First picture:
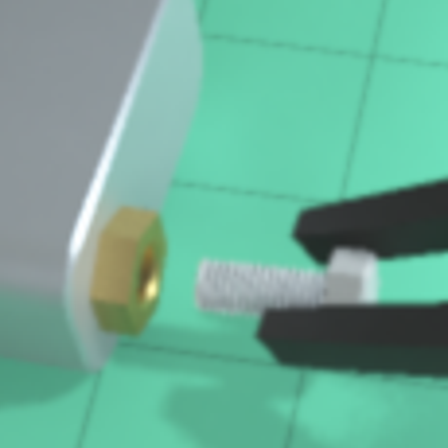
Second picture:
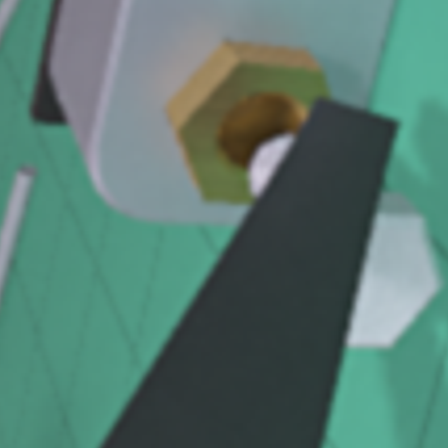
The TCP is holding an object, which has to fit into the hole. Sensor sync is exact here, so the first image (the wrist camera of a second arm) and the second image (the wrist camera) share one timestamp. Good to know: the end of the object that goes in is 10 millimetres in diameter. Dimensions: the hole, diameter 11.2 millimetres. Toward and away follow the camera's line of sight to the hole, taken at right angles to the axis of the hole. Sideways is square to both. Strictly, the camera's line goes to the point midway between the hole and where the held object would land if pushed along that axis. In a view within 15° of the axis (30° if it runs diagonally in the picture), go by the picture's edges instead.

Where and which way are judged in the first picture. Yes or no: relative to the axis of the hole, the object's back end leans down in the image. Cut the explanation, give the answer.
no
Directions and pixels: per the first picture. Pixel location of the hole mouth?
[148, 274]
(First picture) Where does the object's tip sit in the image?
[201, 284]
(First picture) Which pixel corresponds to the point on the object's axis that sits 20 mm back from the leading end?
[309, 295]
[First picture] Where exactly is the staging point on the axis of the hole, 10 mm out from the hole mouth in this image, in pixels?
[201, 284]
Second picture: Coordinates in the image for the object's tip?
[286, 171]
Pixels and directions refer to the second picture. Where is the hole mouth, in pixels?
[264, 136]
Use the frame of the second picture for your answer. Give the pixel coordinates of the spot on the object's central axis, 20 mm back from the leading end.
[337, 239]
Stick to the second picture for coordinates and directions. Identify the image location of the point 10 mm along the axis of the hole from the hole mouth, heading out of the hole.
[286, 170]
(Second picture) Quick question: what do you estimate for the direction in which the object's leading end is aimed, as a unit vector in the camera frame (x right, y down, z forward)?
[-0.43, -0.28, 0.86]
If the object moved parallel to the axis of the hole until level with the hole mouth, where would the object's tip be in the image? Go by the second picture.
[263, 137]
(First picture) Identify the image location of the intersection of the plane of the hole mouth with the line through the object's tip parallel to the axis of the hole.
[148, 275]
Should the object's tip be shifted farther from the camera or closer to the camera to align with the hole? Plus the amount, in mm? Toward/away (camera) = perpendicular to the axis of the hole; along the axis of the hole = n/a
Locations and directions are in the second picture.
0.1 mm closer
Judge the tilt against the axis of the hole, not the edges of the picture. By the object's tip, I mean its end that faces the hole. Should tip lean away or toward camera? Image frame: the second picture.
toward
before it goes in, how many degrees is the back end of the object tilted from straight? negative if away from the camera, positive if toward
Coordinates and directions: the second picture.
+4°
